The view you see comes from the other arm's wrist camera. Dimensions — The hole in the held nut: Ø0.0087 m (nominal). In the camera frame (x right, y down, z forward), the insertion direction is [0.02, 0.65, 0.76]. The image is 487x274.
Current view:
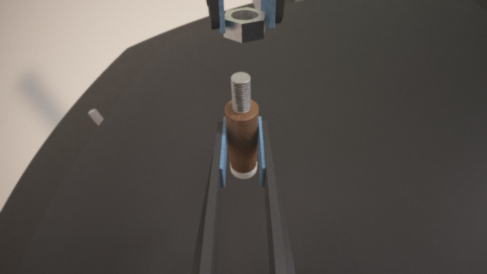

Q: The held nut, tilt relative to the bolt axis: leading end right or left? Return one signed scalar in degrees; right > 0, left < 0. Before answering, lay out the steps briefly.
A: Leading end at [244, 33]
10 mm back along its center line: [244, 5]
If it were straight, that would be at [244, 5]
The difference has a component of 0.0 px right
At about 3.23 px/mm, that's 0.0 / 3.23 = 0.0 mm
Its tail end leans asin(0.0 / 10) = 0° that way
So: 0
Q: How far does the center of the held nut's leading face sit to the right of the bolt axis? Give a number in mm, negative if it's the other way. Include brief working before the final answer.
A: Leading end at [244, 33], bolt at [240, 77]
Gap along the axis ≈ 21.1 mm
Pushed straight on, it lands at [245, 83]
Its miss has a component of 5.1 px right
Scale that way ≈ 2.58 px/mm
Offset = 5.1 / 2.58 = 2.0 mm
So: 2.0
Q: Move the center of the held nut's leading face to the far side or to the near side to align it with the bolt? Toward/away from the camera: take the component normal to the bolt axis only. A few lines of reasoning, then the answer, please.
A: Leading end at [244, 33], bolt at [240, 77]
Gap along the axis ≈ 21.1 mm
Pushed straight on, it lands at [245, 83]
Its miss has a component of 5.9 px to the near side
Scale that way ≈ 1.53 px/mm
Offset = 5.9 / 1.53 = 3.9 mm
So: Far side
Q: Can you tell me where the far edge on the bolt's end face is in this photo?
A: [240, 71]
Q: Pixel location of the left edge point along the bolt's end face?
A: [230, 77]
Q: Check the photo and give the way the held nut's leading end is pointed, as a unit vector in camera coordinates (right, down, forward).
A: [0.02, 0.64, 0.76]
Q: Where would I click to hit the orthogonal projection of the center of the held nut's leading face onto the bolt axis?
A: [238, 28]
